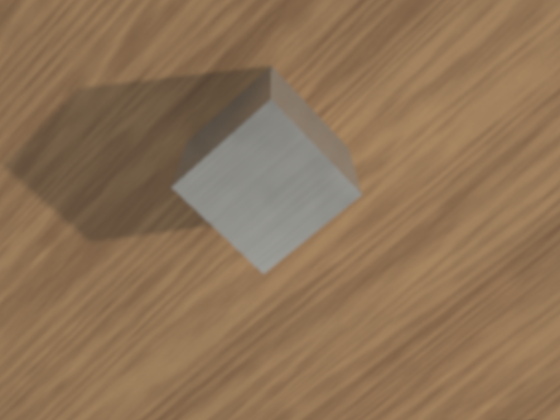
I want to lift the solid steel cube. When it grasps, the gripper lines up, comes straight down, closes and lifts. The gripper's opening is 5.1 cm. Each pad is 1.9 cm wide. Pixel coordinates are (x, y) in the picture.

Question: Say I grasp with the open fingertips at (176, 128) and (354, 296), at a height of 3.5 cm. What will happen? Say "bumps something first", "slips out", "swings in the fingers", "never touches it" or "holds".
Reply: never touches it
